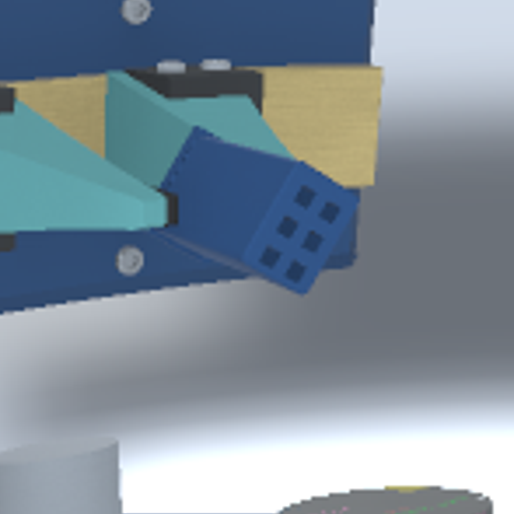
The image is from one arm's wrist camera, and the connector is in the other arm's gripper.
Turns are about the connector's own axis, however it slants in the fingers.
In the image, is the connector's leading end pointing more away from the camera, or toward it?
Toward

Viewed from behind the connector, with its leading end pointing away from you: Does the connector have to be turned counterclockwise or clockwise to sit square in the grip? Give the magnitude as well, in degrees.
31 deg clockwise

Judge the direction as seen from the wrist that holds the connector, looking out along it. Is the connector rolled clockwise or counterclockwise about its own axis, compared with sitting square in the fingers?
Counterclockwise

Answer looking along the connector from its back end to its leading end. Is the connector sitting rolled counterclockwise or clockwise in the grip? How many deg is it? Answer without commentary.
31 deg counterclockwise

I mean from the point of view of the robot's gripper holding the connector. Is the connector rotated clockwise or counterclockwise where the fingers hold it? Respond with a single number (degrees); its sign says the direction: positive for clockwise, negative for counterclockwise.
-31
